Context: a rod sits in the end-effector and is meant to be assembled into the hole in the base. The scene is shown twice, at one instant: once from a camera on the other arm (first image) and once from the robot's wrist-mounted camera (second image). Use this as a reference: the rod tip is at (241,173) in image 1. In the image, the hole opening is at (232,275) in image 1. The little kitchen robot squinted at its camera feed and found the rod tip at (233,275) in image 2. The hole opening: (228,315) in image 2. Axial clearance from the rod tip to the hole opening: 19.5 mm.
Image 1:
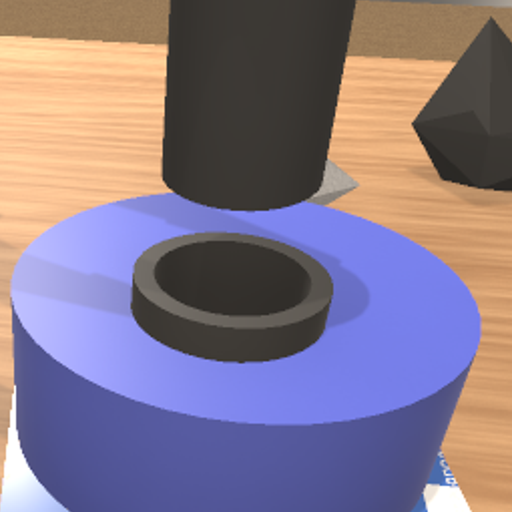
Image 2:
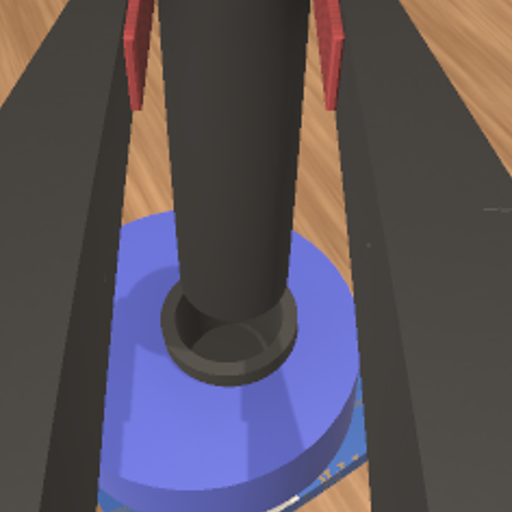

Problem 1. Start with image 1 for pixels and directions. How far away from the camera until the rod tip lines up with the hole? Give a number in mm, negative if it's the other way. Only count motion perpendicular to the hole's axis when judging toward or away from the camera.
2.4
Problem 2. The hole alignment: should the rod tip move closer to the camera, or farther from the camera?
farther
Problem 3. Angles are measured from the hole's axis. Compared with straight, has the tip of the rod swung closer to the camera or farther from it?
farther
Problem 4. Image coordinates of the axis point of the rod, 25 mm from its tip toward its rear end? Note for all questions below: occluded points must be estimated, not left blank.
(260,4)
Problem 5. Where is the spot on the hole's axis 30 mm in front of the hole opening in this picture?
(257,101)
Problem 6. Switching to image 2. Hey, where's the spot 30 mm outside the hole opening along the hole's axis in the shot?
(219,252)
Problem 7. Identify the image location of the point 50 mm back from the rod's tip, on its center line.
(233,137)
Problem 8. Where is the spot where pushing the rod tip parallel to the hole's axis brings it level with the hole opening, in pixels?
(238,315)
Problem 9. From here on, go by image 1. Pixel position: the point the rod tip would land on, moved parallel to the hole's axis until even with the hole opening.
(225,281)
